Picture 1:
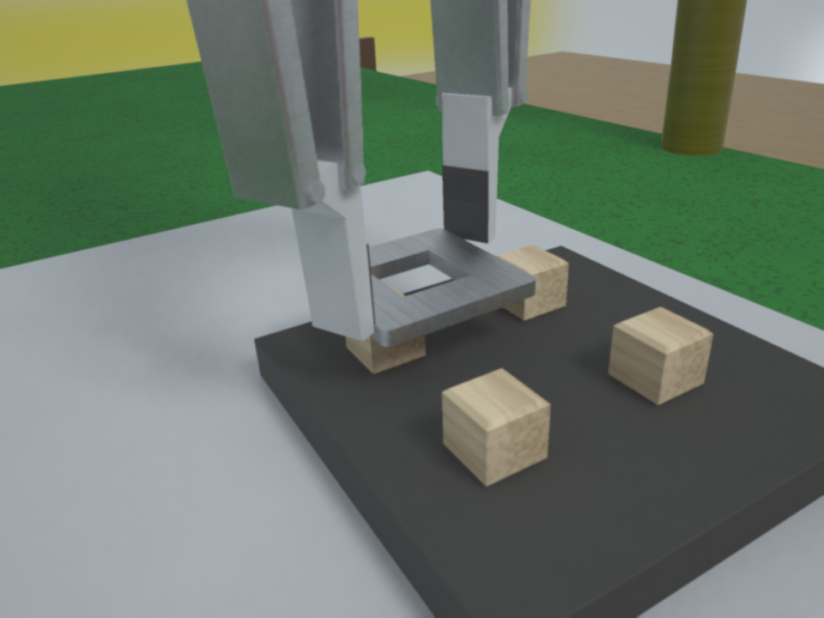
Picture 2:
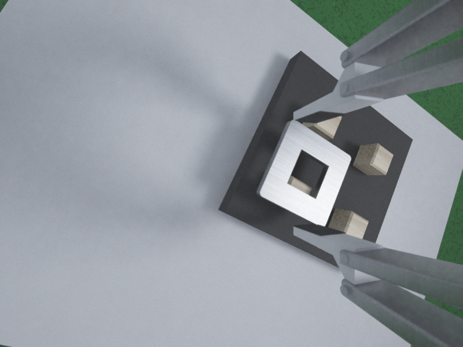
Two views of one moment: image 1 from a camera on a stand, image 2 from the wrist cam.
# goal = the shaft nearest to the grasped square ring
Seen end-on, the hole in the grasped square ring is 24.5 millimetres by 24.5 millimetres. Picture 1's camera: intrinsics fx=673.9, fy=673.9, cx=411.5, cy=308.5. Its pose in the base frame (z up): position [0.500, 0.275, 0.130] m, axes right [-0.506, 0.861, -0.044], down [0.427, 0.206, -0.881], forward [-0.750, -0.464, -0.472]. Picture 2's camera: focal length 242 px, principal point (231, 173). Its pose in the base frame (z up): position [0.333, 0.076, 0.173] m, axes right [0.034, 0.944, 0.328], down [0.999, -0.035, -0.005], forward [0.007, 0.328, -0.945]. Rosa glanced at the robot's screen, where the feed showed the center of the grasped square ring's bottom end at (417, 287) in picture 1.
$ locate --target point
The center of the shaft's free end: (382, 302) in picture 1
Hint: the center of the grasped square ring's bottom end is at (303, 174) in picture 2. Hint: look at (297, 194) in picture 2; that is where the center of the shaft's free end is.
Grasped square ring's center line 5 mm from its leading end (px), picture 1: (416, 272)
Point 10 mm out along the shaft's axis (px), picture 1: (379, 272)
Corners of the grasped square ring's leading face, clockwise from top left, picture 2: (288, 119), (346, 157), (318, 226), (255, 194)
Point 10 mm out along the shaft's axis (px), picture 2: (307, 195)
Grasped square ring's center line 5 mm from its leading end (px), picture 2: (308, 174)
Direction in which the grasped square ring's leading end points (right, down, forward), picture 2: [-0.33, 0.00, 0.95]
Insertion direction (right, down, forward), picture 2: [-0.33, 0.01, 0.94]
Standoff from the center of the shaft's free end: 0 mm
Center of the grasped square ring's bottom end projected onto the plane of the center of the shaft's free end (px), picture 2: (303, 174)
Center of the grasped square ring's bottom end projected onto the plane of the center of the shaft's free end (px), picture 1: (417, 288)
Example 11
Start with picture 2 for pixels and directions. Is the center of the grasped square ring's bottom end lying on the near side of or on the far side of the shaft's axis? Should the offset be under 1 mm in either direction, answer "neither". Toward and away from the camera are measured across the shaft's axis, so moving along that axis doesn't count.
Far side
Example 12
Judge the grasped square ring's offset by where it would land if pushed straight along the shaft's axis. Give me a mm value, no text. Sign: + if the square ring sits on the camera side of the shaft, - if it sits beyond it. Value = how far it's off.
-4
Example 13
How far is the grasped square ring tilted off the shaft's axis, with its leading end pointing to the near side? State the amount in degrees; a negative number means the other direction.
0
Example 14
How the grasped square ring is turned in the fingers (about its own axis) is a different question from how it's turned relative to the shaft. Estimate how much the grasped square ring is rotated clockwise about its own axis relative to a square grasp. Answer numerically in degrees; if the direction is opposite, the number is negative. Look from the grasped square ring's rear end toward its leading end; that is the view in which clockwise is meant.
26
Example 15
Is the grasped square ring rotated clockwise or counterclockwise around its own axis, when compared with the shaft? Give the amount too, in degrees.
1° counterclockwise
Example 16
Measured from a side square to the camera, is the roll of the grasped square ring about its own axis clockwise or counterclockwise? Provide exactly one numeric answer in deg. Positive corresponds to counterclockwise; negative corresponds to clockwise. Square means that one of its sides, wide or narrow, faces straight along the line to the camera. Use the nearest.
-26
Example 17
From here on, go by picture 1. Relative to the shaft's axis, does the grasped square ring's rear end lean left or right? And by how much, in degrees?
0°
